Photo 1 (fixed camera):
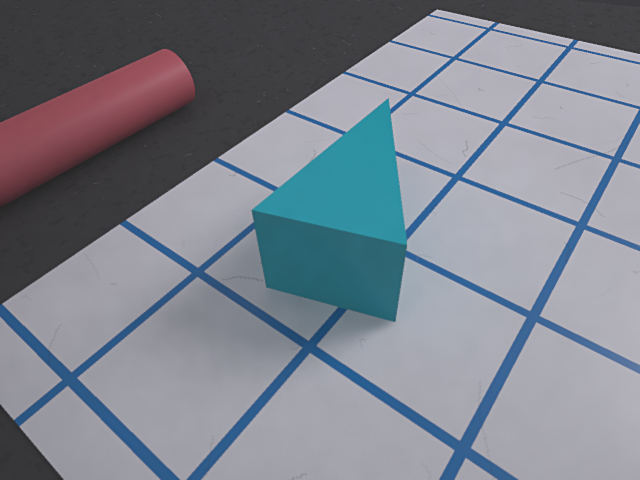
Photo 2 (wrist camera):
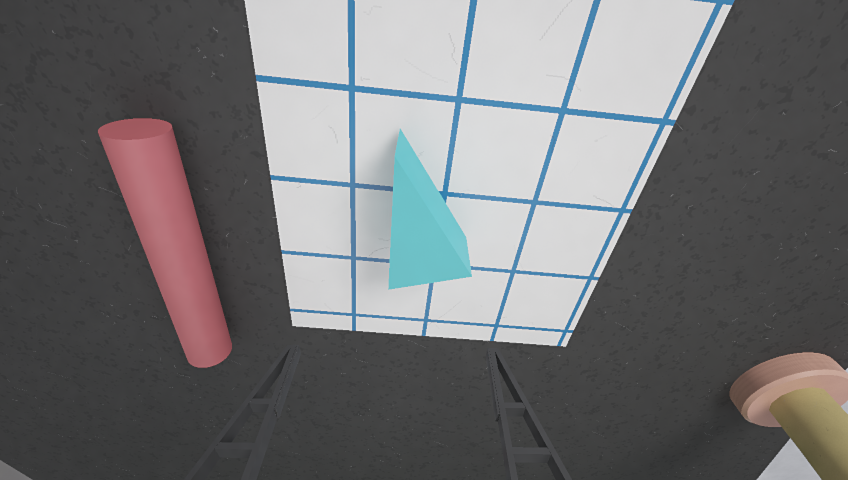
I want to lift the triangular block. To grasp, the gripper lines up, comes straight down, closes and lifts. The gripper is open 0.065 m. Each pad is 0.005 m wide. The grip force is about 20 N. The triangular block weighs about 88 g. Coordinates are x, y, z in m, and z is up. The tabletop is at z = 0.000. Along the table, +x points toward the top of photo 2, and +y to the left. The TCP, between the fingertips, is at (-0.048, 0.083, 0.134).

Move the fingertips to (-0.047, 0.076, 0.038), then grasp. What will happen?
It's held firmly, and lifts cleanly.

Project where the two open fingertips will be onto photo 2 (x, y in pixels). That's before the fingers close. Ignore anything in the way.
(359, 209) and (476, 211)
